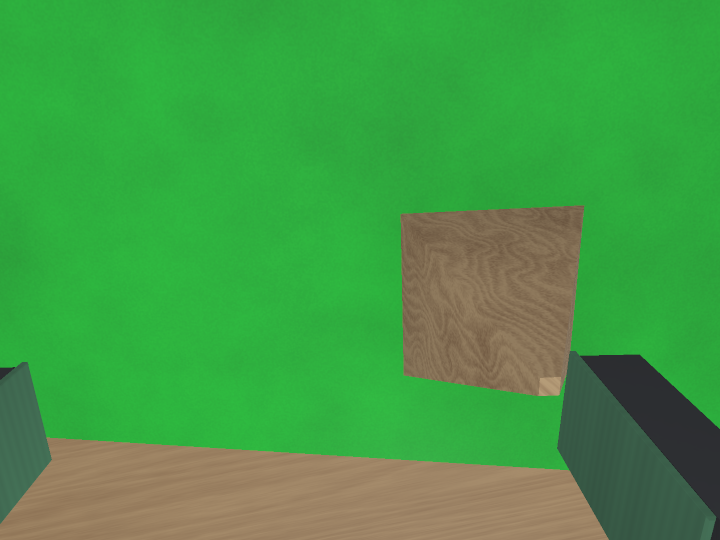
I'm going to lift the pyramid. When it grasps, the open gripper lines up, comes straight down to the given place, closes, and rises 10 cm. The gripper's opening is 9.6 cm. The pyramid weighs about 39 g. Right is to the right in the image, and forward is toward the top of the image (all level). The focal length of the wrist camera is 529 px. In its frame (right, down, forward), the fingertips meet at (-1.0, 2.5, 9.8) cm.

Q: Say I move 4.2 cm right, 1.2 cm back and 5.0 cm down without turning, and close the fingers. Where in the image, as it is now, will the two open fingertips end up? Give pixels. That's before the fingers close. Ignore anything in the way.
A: (298, 343) and (638, 337)

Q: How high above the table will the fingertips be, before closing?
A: 2.5 cm

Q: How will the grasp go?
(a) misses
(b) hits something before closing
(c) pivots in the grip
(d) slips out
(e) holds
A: e
